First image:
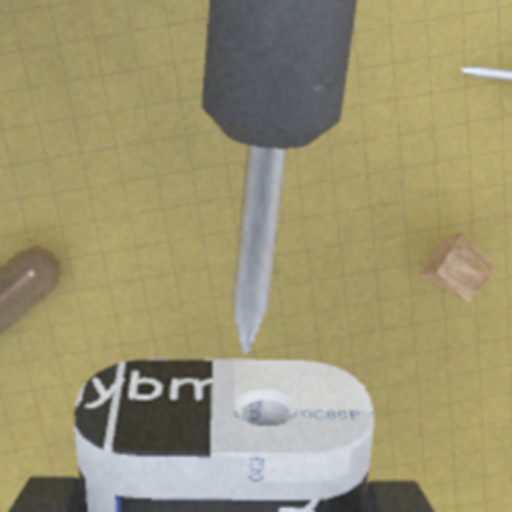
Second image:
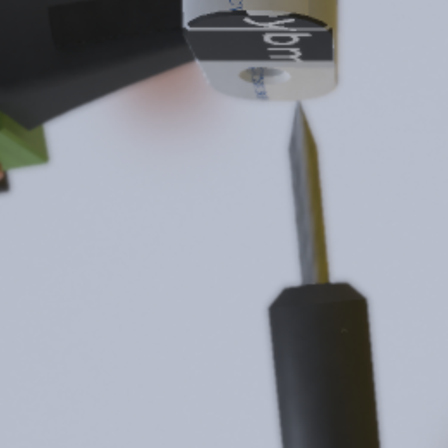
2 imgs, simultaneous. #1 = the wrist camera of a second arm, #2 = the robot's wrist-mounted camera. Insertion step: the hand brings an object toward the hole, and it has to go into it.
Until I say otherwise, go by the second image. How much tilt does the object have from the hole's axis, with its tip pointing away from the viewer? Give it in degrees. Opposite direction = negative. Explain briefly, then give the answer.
If it were straight, the object would be seen about 73° from end-on
It's seen about 77° from end-on
Its rear end leans 77 - 73 = 4° away from the viewer, so its tip points toward the viewer
=> -4
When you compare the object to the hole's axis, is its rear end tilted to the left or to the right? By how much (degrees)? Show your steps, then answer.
Tip at [298, 101]
30 mm back along its center line: [325, 386]
If it were straight, that would be at [298, 389]
The difference has a component of 27.5 px to the right
At about 9.34 px/mm, that's 27.5 / 9.34 = 2.9 mm
Its rear end leans asin(2.9 / 30) = 6° that way, so its tip points to the left
=> 6° right
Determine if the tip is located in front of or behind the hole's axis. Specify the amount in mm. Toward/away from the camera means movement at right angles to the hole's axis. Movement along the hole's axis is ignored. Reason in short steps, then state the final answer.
The second image: tip at [298, 101], hole at [264, 76]
The first image: tip at [245, 352], hole at [266, 407]
Let g be the gap along the axis, d the offset away from the second image's camera, and s the offset to the right in the second image
s ≈ 3.5 mm
In the second image it looks 2.3 mm out along the axis: 0.95 g + 0.31 d - 0.01 s = 2.3
In the first image it looks -2.0 mm across the axis (right is positive): 1.0 d + 0.03 s = -2.0
Solving: g = 3.1 mm, d = -2.1 mm
=> 2.1 mm in front
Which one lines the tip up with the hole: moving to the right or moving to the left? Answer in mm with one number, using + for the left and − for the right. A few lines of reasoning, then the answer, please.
Tip at [298, 101], hole at [264, 76]
Gap along the axis ≈ 3.1 mm
Pushed straight in, it lands at [298, 70]
Its miss has a component of 33.9 px to the right
Scale that way ≈ 9.56 px/mm
Offset = 33.9 / 9.56 = 3.5 mm
=> 3.5
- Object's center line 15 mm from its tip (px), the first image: [263, 185]
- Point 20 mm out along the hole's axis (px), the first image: [274, 187]
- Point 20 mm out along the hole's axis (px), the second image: [265, 266]
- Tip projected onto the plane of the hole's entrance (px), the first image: [244, 383]
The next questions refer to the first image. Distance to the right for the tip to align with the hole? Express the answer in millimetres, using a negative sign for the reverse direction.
1.9
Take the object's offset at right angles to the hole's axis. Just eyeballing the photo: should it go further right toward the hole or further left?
It should go further right.
